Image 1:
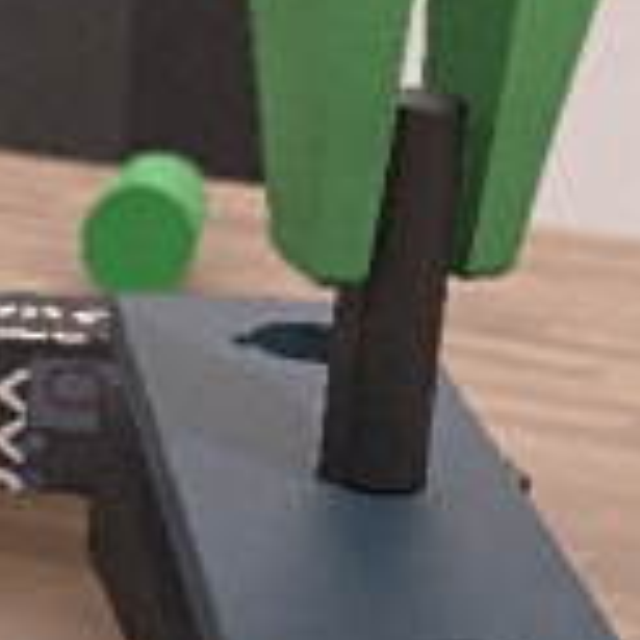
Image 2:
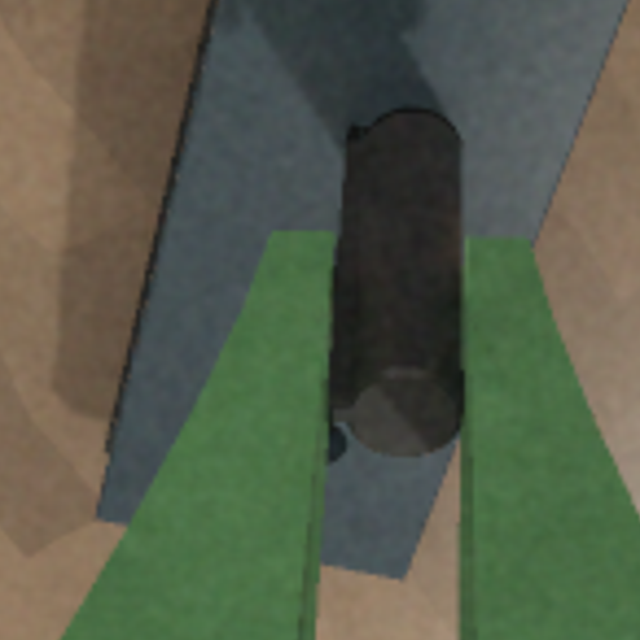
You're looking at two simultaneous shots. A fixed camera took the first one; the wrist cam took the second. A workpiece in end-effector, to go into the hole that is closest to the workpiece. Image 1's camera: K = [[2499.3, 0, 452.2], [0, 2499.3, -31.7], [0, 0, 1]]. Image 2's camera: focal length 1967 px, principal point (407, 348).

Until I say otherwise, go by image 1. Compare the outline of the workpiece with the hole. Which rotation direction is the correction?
Clockwise
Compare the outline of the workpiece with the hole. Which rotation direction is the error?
Counterclockwise
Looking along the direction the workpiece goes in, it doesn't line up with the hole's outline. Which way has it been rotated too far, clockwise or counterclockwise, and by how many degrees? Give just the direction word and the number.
counterclockwise 14
